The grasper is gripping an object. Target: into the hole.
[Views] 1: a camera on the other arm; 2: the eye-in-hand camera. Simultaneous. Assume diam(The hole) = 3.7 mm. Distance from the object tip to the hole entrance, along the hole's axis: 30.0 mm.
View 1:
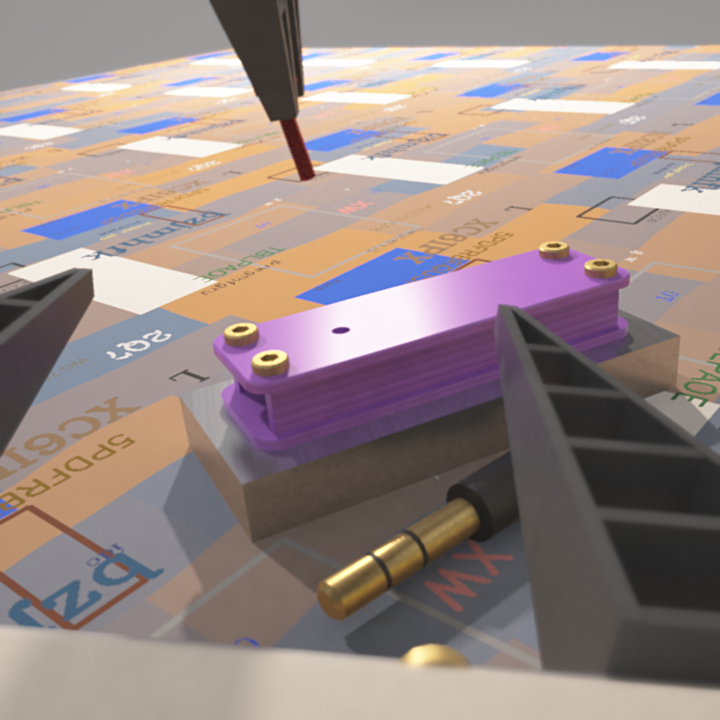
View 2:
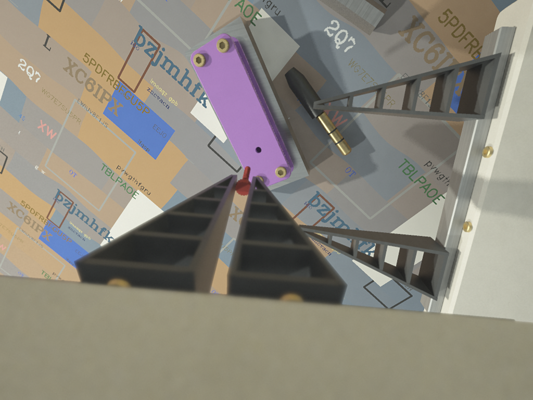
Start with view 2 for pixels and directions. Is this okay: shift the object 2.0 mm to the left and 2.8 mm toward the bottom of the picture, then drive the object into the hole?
No. That move goes the wrong way. Swing the object's tail end 9° to the left and 12° toward the top of the picture, pivoting on its tip. Move the object 2.0 mm to the left and 2.8 mm toward the top of the picture. Then slide it straight in.
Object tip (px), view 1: [308, 177]
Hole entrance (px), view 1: [341, 330]
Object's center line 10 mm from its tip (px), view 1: [288, 123]
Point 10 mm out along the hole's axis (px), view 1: [335, 281]
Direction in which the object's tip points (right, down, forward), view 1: [0.29, 0.78, 0.56]
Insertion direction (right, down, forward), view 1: [0.09, 0.90, 0.43]
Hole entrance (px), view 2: [258, 150]
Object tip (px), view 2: [247, 168]
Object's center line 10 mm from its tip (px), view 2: [245, 178]
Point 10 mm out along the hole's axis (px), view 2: [254, 153]
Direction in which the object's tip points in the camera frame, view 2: [0.05, -0.56, 0.83]
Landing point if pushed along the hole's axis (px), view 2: [261, 154]
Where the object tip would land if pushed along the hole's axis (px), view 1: [326, 336]
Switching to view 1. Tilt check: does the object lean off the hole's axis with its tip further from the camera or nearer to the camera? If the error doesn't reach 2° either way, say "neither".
Further
